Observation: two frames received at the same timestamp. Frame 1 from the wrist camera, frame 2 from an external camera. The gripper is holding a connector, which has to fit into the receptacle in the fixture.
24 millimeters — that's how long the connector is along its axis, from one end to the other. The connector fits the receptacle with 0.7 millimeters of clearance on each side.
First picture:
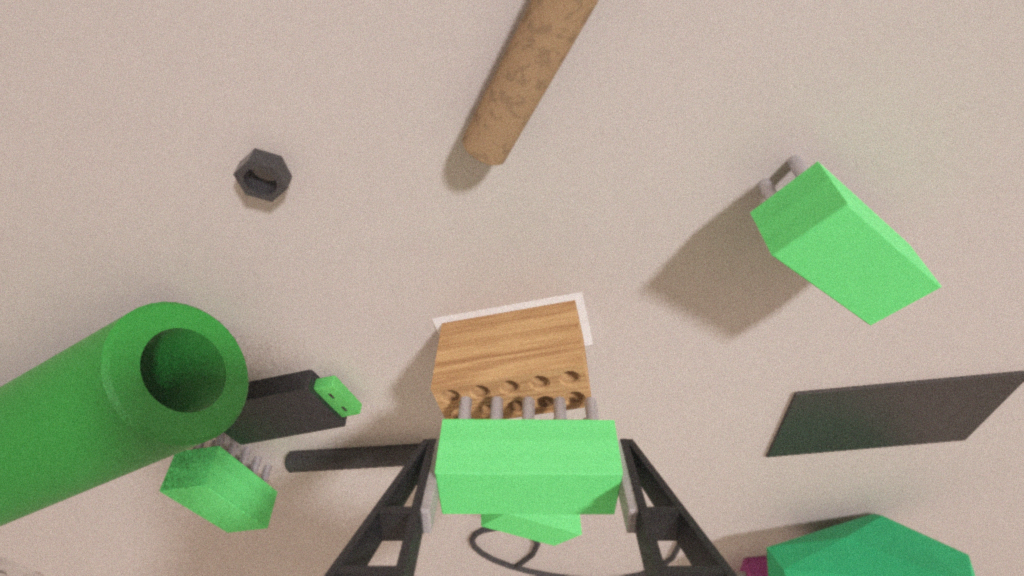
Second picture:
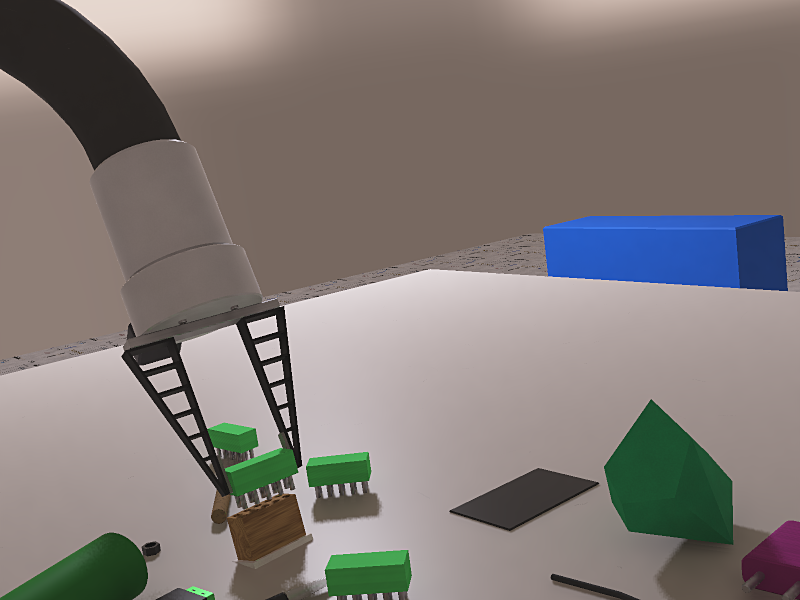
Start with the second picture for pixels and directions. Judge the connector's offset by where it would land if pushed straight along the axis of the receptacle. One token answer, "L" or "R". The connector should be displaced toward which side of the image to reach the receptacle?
L
